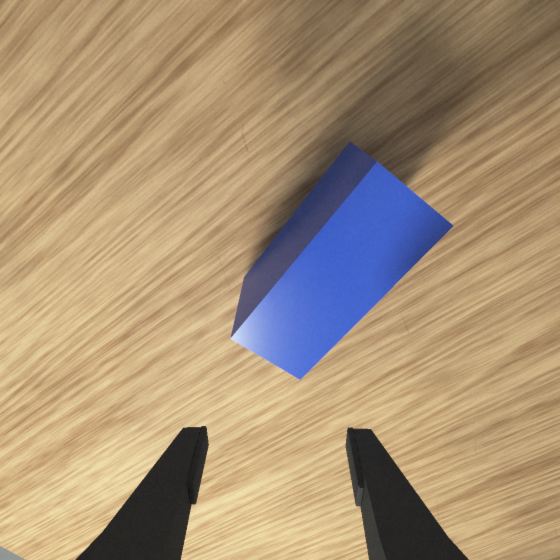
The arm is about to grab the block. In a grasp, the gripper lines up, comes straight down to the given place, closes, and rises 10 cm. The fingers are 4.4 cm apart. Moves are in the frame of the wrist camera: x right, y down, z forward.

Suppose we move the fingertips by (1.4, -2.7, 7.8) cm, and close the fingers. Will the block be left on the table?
Yes
